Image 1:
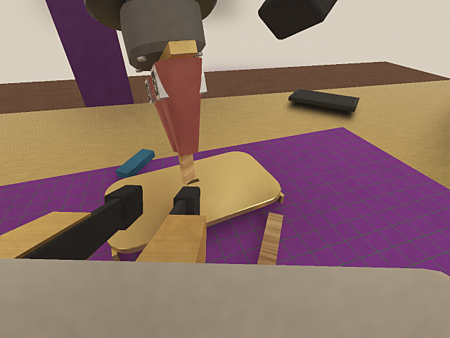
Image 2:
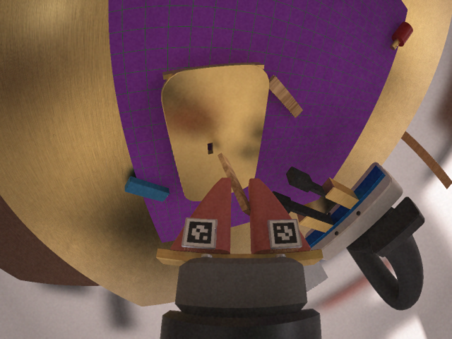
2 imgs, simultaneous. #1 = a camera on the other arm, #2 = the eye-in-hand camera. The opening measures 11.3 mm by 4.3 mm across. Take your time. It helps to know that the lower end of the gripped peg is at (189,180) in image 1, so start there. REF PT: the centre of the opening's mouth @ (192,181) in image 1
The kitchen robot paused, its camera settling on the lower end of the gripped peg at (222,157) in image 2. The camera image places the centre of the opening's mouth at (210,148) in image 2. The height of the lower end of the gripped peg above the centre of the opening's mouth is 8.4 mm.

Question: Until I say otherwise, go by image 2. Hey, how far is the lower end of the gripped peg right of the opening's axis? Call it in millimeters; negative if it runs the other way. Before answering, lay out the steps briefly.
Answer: Tip at (222,157), opening at (210,148)
Gap along the axis ≈ 8.4 mm
Pushed straight in, it lands at (219,150)
Its miss has a component of 7.4 px right
Scale that way ≈ 1.24 px/mm
Offset = 7.4 / 1.24 = 6.0 mm
Final answer: 6.0
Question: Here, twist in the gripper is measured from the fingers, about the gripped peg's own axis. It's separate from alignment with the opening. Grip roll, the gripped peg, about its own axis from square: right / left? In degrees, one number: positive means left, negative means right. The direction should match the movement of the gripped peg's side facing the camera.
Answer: 31
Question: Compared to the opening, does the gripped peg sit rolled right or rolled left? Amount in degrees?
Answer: Left, 31°
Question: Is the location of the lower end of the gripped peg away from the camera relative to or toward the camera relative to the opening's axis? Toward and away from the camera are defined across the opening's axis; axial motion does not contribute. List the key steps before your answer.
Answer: Image 2: tip at (222,157), opening at (210,148)
Image 1: tip at (189,180), opening at (192,181)
Let g be the gap along the axis, d the offset away from image 2's camera, and s the offset to the right in image 2
s ≈ 6.0 mm
In image 2 it looks 10.3 mm out along the axis: 0.67 g + 0.75 d - 0.02 s = 10.3
In image 1 it looks 1.3 mm out along the axis: 0.78 g - 0.32 d - 0.53 s = 1.3
Solving: g = 8.4 mm, d = 6.4 mm
Final answer: Away
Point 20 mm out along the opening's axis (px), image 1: (190,161)
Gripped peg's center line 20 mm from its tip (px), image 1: (186,158)
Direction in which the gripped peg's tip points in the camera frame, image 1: [0.02, 0.82, 0.57]
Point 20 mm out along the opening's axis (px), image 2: (217,165)
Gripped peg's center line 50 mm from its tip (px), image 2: (247,209)
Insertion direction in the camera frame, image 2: [-0.33, -0.69, 0.65]
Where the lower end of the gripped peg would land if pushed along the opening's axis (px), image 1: (190,188)
